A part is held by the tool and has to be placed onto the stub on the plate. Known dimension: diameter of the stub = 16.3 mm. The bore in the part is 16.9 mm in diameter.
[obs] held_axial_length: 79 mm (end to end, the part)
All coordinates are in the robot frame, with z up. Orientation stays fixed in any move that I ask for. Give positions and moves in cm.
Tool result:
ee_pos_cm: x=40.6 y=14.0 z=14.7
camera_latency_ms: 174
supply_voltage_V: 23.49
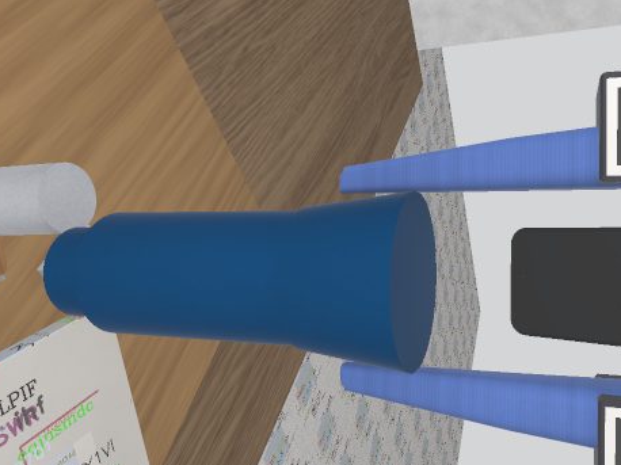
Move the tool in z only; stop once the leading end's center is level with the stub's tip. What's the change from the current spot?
x=0.0 y=0.0 z=-0.2

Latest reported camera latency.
174 ms
